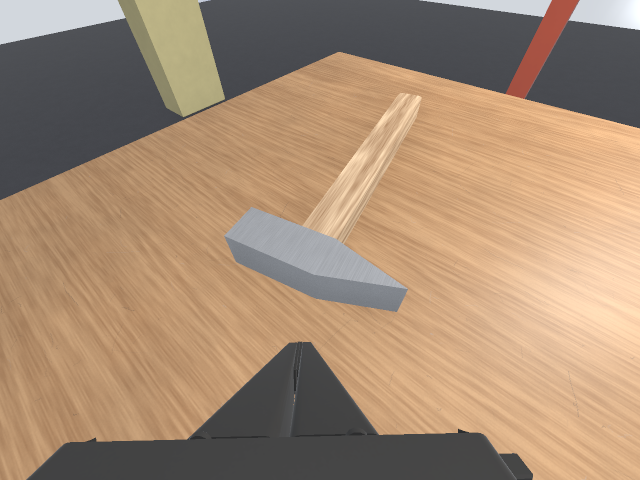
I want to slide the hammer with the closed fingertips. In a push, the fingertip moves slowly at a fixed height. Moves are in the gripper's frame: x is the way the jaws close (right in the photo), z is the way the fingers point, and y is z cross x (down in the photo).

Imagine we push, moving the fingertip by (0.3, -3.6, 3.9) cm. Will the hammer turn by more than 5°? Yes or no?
No

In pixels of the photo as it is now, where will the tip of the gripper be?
(308, 257)

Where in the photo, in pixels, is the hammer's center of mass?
(312, 241)
